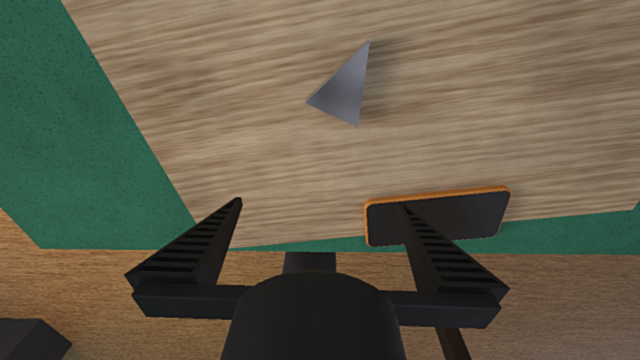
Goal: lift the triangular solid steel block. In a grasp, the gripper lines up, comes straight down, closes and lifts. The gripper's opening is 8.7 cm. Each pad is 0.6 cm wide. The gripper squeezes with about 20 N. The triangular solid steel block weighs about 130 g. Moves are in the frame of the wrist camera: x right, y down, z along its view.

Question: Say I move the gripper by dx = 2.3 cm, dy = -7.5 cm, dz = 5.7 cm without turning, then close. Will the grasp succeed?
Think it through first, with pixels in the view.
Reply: Open fingertips: (293, 100) and (403, 103)
Their height above the table: 0.5 cm
Way in: clear.
The fingers overlap it by 0.7 cm from their tips.
Width at the pads: 4.2 cm
Once gripped, the pads press on it head-on.
Weight: about 130 g
Center of mass: (342, 91), 1.2 cm horizontally from the middle of where it's gripped
The pads can hold that.
Answer: Yes

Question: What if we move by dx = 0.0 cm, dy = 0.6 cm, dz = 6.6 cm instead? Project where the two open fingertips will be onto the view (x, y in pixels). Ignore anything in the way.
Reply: (267, 201) and (372, 205)

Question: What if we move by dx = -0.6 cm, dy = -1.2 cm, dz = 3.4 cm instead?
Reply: (249, 179) and (373, 183)

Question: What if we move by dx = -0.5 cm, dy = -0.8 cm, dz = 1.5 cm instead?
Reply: (241, 185) and (380, 190)

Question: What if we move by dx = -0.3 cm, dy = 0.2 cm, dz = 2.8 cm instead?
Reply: (251, 200) and (379, 204)
